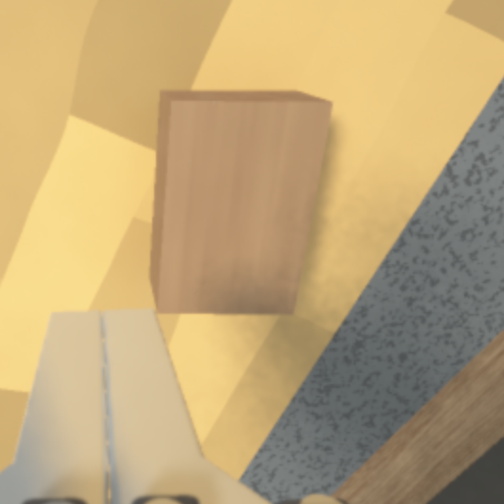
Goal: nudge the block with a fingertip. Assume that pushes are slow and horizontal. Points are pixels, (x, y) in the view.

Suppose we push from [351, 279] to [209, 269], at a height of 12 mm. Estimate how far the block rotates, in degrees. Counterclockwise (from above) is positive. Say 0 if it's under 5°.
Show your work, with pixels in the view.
In the view, it goes mostly left.
The center of mass is at [227, 203].
The push's line passes below the center of mass.
Pushing left, below the center of mass, turns it clockwise.
Answer: -42
